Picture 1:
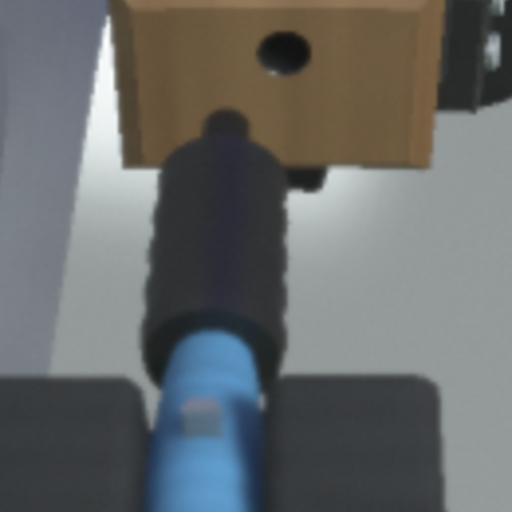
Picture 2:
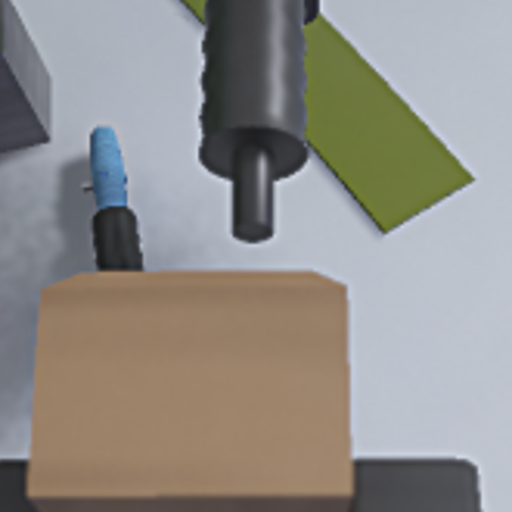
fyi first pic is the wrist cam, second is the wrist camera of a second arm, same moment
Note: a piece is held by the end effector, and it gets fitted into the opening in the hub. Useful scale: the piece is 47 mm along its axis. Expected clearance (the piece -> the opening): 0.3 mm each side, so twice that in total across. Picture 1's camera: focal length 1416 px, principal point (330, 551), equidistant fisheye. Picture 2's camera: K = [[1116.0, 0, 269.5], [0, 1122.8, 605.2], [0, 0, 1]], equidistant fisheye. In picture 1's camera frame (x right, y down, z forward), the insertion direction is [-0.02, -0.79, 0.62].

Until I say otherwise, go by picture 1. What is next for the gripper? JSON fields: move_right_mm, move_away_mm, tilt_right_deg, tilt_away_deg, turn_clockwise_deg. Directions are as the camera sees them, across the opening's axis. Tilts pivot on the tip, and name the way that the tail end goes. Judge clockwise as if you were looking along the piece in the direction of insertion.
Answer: {"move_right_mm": 4.2, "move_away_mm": 0.0, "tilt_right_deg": 0, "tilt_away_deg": 0, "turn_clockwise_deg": 0}

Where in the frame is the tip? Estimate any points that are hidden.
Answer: (226, 127)

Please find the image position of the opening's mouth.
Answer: (284, 53)

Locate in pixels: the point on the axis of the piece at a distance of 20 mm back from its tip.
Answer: (215, 304)

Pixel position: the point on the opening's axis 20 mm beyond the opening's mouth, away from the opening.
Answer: (282, 204)

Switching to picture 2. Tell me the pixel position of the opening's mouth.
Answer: (249, 332)

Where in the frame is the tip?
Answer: (252, 233)

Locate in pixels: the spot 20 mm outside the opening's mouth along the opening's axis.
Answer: (250, 111)

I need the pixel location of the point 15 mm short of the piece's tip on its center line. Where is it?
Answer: (253, 85)

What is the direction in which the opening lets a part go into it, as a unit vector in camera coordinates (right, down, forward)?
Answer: [0.00, 0.99, -0.16]

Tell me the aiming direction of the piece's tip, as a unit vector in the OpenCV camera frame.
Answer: [0.00, 0.99, -0.16]

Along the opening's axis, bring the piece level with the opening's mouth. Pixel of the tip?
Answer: (252, 353)

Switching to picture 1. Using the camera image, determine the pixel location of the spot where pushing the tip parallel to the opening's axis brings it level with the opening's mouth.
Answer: (231, 52)

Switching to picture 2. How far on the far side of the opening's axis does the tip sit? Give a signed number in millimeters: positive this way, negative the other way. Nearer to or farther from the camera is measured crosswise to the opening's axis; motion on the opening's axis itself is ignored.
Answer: 4
